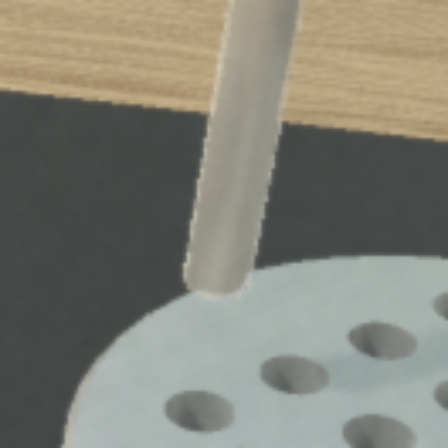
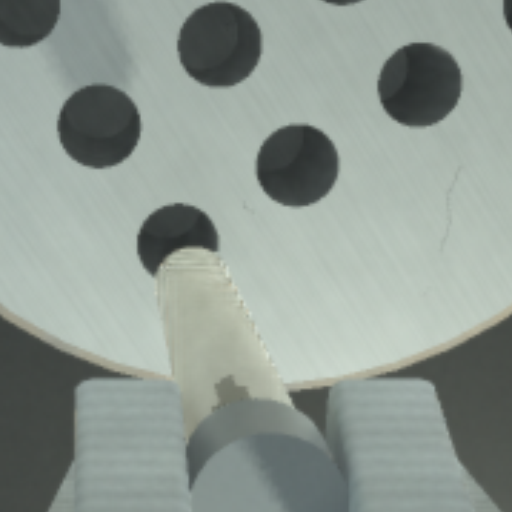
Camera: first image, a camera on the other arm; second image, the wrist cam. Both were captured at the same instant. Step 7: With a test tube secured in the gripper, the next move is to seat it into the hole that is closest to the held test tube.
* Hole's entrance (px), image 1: (200, 411)
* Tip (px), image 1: (215, 285)
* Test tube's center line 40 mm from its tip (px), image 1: (256, 59)
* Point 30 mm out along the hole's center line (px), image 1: (224, 269)
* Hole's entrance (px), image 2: (177, 244)
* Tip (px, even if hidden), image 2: (192, 283)
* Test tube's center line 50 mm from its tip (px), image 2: (218, 361)
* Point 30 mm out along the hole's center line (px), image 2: (187, 279)
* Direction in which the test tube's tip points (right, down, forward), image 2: [0.00, -0.23, 0.97]
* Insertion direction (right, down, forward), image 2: [0.00, -0.24, 0.97]
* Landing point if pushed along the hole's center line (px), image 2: (183, 251)
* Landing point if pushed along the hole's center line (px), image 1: (194, 413)
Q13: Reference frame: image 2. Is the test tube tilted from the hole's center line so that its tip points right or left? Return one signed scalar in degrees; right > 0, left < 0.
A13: -0.3
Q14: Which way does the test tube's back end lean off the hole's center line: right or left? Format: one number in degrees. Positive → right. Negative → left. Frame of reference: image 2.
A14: 0.3
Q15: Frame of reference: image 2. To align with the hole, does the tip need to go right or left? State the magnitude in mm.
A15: Left, 0.9 mm
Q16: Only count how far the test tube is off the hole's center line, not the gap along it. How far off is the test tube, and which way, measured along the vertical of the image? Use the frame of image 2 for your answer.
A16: 1.2 mm toward the bottom
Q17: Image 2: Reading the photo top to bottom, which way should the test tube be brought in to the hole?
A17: Toward the top
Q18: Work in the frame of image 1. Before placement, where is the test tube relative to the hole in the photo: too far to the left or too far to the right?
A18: It's too far to the left.
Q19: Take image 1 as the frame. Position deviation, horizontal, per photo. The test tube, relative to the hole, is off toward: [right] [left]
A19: Left
